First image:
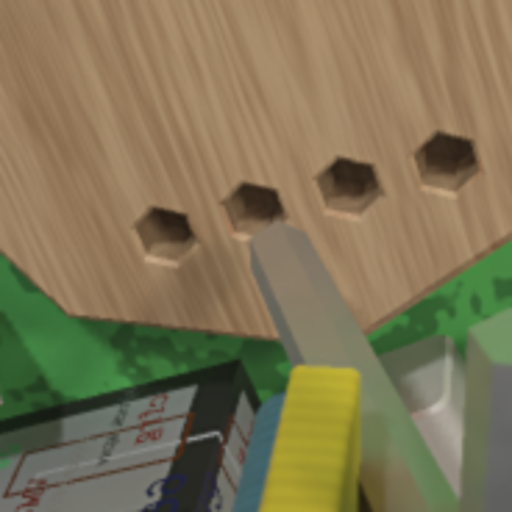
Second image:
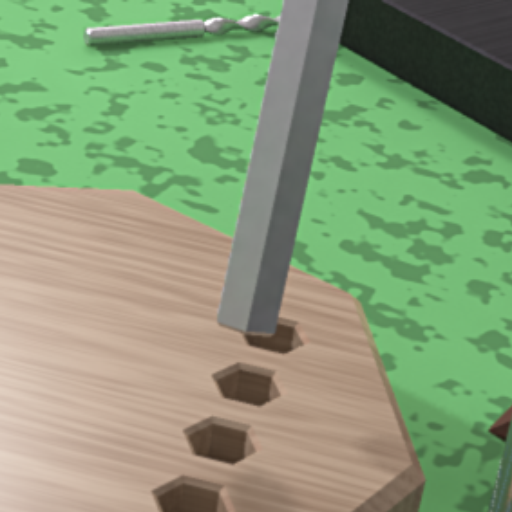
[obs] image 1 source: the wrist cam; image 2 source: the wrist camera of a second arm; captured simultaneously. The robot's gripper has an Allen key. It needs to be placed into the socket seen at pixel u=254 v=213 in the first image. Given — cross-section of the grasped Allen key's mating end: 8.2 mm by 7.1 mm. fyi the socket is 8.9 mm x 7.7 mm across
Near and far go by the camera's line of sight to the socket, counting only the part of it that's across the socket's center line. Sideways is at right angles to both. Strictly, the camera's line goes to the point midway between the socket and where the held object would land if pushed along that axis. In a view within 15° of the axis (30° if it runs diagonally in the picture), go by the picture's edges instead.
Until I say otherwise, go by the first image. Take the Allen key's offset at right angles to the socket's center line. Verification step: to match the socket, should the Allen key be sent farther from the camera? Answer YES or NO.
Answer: YES
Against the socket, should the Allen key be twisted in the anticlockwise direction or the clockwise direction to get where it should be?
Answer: anticlockwise
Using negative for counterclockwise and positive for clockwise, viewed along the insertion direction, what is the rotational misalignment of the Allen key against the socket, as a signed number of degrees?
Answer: +19°
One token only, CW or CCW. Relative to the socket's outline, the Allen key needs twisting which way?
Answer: CCW
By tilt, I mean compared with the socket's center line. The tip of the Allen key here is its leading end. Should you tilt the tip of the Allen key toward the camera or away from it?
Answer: toward
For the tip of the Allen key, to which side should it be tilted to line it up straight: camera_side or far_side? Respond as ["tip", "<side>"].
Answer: ["tip", "camera_side"]
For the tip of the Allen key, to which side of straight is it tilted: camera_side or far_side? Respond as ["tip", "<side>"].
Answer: ["tip", "far_side"]
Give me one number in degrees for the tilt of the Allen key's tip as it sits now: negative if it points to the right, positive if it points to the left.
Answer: +17°
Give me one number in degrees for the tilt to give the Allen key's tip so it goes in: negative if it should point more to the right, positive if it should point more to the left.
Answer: -17°
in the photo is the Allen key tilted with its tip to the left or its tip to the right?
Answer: left
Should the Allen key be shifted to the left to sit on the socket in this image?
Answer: Yes
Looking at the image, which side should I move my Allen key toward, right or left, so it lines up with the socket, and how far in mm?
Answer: Left, 4.3 mm
